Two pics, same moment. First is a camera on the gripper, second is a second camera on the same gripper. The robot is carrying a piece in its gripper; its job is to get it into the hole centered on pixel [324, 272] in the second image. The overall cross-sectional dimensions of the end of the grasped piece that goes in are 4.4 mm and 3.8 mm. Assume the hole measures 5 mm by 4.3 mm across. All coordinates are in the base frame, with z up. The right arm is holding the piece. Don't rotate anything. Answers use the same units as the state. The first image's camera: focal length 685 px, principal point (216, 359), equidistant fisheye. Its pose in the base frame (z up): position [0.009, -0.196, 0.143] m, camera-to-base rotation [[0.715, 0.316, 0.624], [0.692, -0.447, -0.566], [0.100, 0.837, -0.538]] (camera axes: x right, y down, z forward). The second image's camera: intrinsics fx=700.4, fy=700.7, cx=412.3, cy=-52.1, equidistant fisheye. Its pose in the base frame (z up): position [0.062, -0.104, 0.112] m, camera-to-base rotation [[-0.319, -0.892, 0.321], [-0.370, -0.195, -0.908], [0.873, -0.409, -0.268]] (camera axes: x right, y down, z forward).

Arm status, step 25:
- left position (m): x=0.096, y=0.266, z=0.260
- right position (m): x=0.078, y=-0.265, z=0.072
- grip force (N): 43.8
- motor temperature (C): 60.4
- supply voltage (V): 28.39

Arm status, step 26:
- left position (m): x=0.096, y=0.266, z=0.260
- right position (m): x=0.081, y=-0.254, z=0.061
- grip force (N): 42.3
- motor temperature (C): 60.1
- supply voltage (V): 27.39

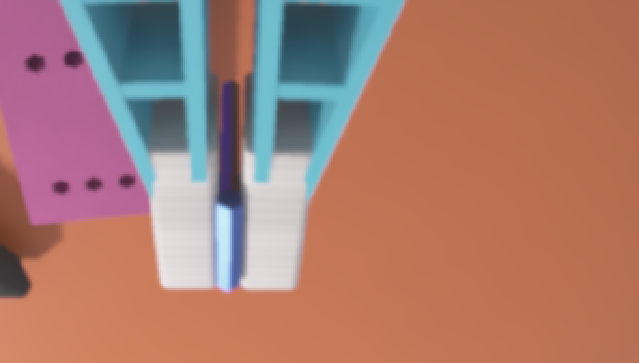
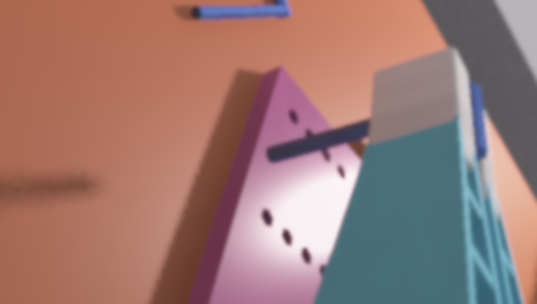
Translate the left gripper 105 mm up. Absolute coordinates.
x=0.096, y=0.266, z=0.365

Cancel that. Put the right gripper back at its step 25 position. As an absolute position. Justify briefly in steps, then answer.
Now at x=0.081, y=-0.254, z=0.061
Move by x=-0.003, y=-0.011, z=0.011
x: 0.081 - 0.003 = 0.078
y: -0.254 - 0.011 = -0.265
z: 0.061 + 0.011 = 0.072
So: x=0.078, y=-0.265, z=0.072

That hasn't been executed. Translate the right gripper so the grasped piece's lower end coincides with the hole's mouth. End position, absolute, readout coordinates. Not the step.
x=0.048, y=-0.282, z=0.049
